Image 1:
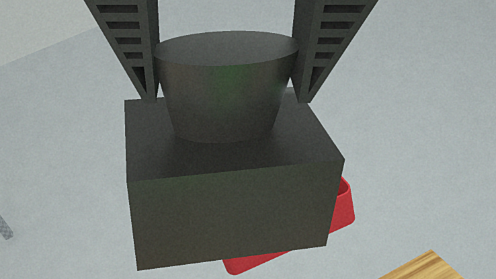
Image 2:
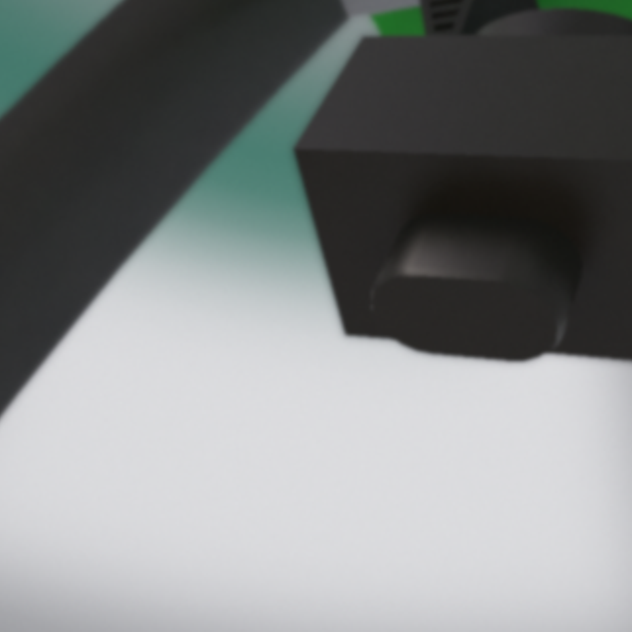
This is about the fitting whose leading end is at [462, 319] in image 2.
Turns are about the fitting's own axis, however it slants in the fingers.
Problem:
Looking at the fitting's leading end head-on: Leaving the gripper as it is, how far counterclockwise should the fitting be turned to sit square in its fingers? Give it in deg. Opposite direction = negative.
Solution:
+9
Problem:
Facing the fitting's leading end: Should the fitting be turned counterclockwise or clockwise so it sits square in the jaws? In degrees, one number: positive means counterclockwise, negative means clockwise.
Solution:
+9
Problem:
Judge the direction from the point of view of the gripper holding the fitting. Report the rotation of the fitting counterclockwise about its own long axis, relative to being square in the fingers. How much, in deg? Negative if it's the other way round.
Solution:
+9
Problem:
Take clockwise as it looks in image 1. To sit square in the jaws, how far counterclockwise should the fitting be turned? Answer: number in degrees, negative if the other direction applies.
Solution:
-9
